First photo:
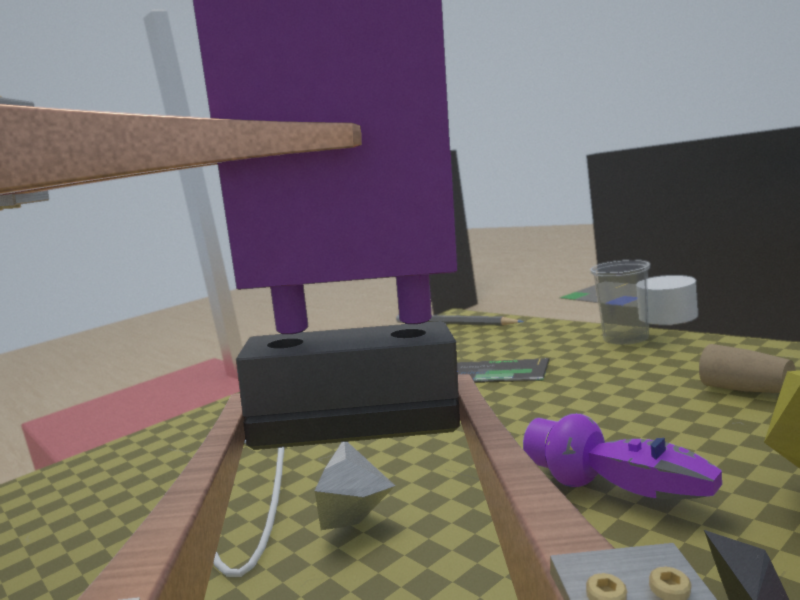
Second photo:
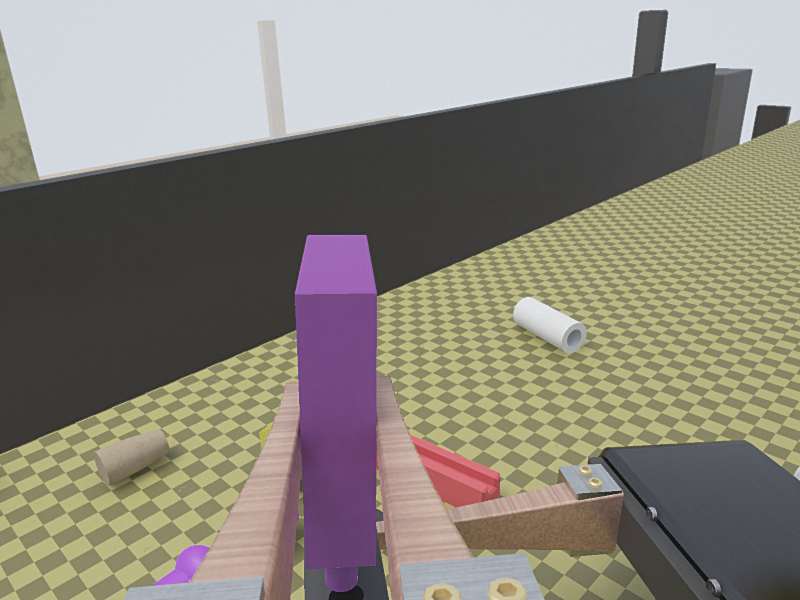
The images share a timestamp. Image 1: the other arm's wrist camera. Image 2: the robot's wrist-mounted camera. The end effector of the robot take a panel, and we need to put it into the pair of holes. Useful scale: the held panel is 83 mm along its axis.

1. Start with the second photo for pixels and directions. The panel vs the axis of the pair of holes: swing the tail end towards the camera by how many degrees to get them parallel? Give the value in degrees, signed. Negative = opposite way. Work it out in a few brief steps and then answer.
If it were straight, the panel would be seen about 52° from end-on
It's seen about 51° from end-on
Its tail end leans 52 - 51 = 1° nearer to the camera, so its tip points further from the camera
So: -1
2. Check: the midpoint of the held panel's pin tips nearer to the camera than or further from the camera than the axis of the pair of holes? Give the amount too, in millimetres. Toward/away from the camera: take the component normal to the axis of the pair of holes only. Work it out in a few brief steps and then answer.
The second photo: tip at (341, 541), pair of holes at (342, 555)
The first photo: tip at (354, 325), pair of holes at (347, 338)
Let g be the gap along the axis, d the offset away from the second photo's camera, and s the offset to the right in the second photo
s ≈ 0.1 mm
In the second photo it looks 3.8 mm out along the axis: 0.77 g + 0.64 d = 3.8
In the first photo it looks 2.0 mm across the axis (right is positive): 1.0 d - 0.02 s = 2.0
Solving: g = 3.3 mm, d = 2.0 mm
So: 2.0 mm further
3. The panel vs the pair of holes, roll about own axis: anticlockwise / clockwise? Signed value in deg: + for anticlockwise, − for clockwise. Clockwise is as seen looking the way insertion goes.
-3
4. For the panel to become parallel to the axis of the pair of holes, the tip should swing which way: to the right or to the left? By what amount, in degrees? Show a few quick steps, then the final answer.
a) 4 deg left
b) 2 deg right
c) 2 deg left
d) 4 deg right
Tip at (341, 541)
50 mm back along its center line: (338, 381)
If it were straight, that would be at (325, 381)
The difference has a component of 12.8 px to the right
At about 3.88 px/mm, that's 12.8 / 3.88 = 3.3 mm
Its tail end leans asin(3.3 / 50) = 4° that way, so its tip points to the left
So: d
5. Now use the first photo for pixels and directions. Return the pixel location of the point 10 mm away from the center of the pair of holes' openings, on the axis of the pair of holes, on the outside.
(344, 299)
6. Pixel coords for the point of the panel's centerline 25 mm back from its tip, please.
(344, 227)
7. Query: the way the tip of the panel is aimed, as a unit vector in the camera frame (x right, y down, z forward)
[0.08, 0.96, 0.27]
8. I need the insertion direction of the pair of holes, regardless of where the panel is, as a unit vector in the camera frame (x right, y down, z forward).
[0.06, 0.98, 0.20]
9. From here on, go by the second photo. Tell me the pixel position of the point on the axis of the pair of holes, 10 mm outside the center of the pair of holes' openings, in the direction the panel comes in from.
(339, 526)
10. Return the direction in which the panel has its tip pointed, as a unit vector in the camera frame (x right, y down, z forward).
[-0.01, 0.95, 0.32]
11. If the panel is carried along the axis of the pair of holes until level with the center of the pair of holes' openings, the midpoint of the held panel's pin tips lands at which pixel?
(342, 551)
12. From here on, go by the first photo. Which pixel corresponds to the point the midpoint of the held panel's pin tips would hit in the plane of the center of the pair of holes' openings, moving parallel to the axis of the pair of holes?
(355, 337)
